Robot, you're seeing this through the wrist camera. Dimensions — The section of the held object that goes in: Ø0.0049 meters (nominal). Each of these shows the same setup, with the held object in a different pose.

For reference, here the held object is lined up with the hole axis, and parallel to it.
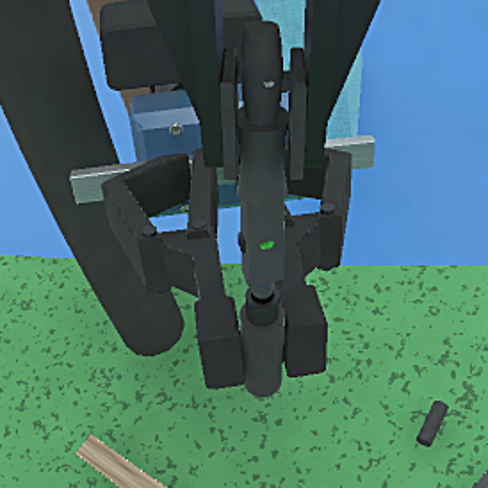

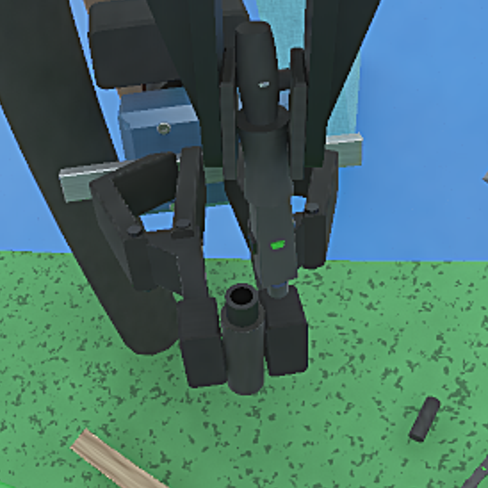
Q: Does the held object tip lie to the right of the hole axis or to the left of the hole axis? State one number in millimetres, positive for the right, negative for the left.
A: 9
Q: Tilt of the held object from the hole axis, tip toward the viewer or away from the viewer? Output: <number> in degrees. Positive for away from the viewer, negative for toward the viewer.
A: -1
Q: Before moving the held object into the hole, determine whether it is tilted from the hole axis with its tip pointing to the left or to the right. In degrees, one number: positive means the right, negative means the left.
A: 4
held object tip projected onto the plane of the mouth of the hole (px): [277, 298]

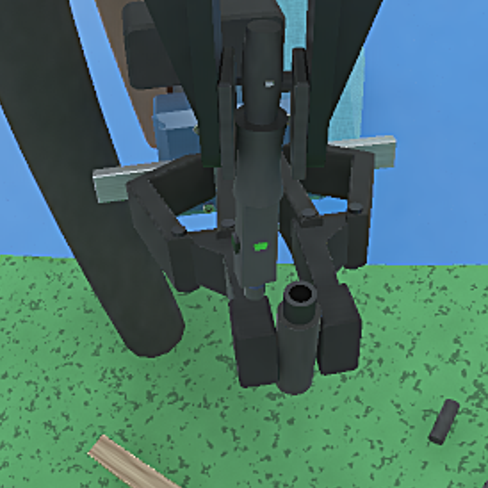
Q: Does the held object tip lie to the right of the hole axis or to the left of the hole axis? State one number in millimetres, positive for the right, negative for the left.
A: -11
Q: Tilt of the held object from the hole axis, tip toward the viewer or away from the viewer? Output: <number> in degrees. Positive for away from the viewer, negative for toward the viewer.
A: -1
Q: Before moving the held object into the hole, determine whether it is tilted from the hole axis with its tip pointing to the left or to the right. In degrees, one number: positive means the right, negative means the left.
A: -2
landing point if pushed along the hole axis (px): [254, 298]

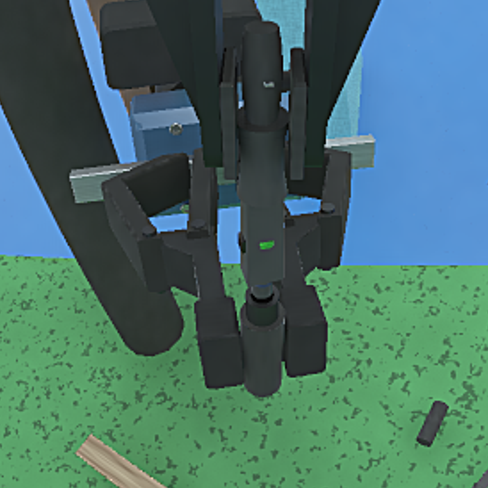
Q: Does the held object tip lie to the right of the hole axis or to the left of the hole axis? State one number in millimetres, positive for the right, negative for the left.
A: 0
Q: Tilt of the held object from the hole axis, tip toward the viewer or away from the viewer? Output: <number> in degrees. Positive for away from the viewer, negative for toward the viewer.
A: 0
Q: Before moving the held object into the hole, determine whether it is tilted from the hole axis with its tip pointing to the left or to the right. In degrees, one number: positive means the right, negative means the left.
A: 0
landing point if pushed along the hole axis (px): [262, 294]

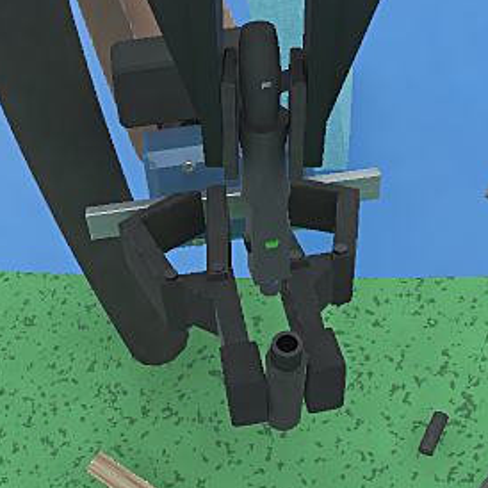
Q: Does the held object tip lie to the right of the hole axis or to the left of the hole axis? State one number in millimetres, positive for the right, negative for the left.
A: -5
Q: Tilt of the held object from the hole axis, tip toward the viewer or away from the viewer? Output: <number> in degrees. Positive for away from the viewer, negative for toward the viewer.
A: 1
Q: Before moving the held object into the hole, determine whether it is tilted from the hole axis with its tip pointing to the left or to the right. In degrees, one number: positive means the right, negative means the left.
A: 2
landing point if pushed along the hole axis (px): [269, 330]

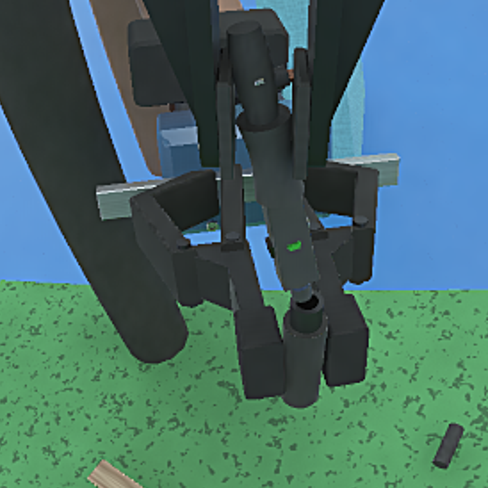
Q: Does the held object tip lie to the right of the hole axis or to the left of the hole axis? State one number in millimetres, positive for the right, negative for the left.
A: -1
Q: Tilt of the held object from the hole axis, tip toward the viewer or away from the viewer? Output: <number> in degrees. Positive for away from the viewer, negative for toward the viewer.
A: 2
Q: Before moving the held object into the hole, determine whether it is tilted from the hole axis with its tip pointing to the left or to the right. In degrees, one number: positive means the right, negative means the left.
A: 11
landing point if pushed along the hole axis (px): [301, 302]

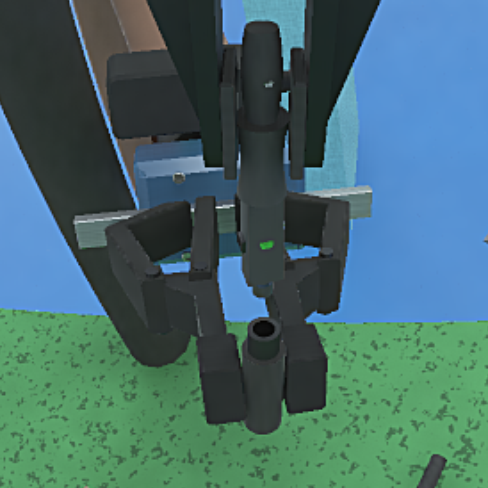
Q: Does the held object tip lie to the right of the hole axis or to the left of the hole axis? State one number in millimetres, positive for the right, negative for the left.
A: 0
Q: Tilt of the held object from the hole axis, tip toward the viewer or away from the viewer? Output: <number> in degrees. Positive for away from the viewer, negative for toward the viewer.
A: 7
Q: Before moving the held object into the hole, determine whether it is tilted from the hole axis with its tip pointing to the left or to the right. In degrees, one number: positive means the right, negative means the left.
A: 0
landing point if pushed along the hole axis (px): [262, 319]

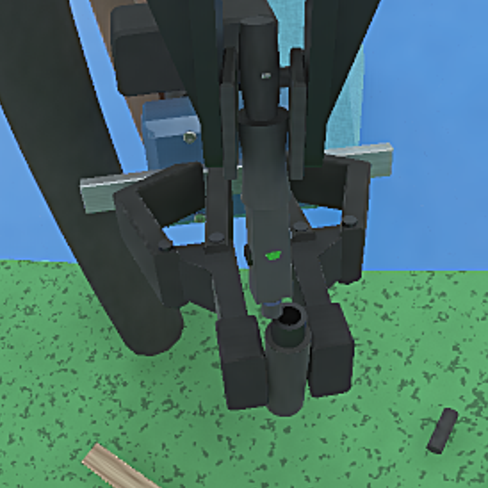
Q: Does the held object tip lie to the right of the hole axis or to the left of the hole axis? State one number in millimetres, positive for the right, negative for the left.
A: -4
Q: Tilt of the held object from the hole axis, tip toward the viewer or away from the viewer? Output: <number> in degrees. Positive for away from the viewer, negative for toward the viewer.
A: -9
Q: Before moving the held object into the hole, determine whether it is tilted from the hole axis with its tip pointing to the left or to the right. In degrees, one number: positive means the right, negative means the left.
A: 3
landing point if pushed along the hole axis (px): [271, 313]
